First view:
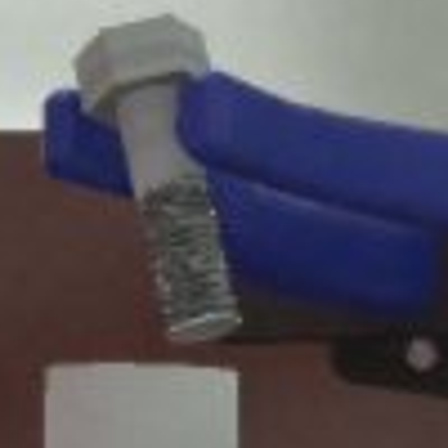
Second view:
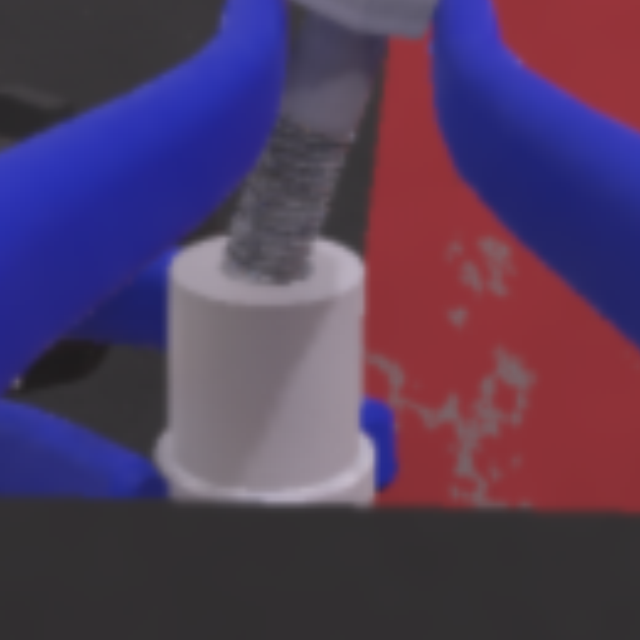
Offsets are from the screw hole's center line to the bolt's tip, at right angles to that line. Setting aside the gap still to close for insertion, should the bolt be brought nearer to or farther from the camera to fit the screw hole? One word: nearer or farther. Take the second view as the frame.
farther
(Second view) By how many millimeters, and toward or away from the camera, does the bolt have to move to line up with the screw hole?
12.3 mm away from the camera.
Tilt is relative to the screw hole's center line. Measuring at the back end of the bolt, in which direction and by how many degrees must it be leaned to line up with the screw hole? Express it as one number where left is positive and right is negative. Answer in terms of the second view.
+17.5°
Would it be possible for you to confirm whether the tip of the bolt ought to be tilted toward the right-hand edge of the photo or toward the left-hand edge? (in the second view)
It ought to be tilted toward the right-hand edge.
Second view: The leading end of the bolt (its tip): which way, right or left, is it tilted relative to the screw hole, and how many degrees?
Left, 17.5°
